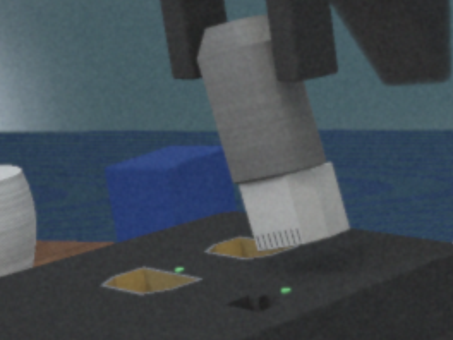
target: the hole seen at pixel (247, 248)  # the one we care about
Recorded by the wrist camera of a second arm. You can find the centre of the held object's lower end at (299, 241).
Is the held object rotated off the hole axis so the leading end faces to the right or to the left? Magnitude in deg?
Right, 7°
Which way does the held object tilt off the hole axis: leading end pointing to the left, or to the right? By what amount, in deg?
Right, 7°
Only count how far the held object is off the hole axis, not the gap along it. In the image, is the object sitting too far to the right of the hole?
Yes
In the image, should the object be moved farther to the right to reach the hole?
No
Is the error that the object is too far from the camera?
No
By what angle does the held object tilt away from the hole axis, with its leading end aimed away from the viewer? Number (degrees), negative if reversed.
-9
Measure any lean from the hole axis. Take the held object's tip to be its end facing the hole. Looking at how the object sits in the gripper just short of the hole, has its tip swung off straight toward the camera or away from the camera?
Its tip has swung 9° toward the camera.
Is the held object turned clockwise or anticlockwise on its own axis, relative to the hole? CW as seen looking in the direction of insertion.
Anticlockwise
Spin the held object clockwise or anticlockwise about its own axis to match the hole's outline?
Clockwise
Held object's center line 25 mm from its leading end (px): (270, 138)
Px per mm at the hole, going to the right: 4.1
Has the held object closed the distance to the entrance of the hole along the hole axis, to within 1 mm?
No
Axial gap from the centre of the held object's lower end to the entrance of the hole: 7.7 mm
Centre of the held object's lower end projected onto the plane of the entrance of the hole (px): (303, 272)
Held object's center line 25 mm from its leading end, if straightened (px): (285, 137)
